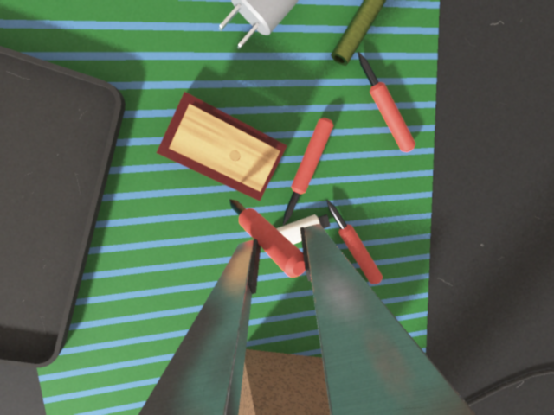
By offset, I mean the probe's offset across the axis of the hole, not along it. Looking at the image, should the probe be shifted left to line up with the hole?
No

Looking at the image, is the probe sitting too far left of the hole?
Yes

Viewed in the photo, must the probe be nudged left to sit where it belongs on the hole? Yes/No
No

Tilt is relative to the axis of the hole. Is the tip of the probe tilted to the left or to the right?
The tip is tilted to the left.

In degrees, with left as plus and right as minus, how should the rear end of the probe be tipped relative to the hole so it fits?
+15°

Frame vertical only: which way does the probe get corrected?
Toward the top

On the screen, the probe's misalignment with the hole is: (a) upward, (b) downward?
(b) downward

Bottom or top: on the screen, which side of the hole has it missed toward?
bottom

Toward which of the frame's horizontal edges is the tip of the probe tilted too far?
Toward the top edge
